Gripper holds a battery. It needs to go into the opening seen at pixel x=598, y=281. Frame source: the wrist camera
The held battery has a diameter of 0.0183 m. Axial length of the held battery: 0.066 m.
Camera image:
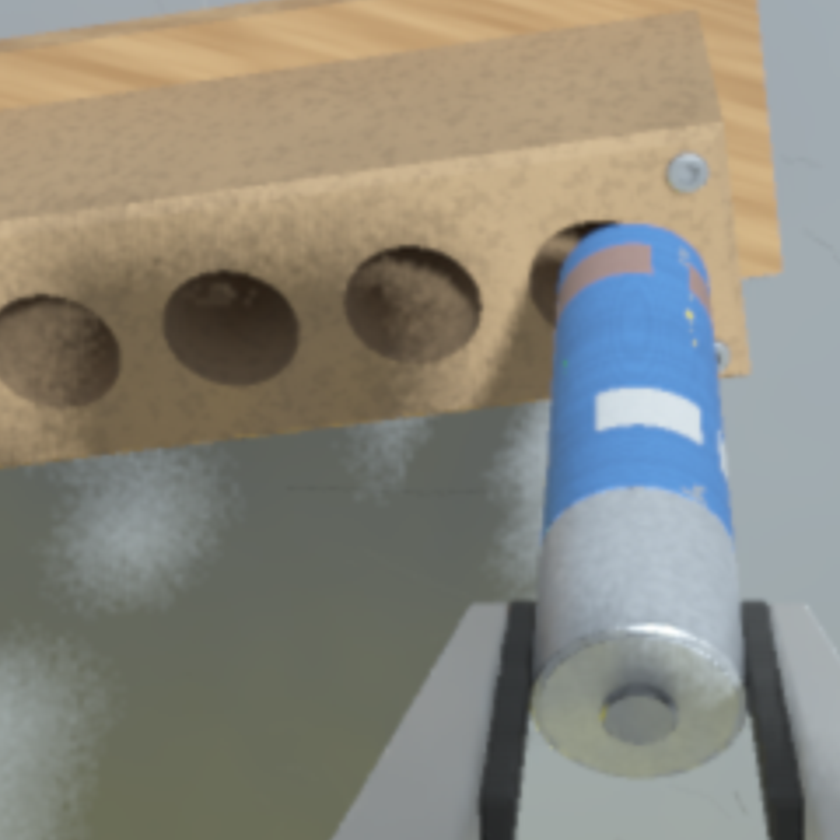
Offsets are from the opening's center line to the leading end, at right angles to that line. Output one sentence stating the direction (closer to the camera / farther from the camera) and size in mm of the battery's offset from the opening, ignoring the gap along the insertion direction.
The battery is 10.9 mm closer to the camera.
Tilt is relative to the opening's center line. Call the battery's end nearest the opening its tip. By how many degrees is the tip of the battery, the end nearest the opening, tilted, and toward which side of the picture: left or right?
2.2° to the right
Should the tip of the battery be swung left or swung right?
It should be swung left.
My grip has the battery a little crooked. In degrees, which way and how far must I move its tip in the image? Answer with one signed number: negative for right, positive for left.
2.2°
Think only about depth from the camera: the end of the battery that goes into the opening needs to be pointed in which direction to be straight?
Away from the camera
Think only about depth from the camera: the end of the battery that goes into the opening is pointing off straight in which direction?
Toward the camera
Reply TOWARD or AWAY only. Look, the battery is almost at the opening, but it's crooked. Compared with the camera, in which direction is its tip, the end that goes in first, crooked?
TOWARD
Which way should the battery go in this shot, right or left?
It should go left.
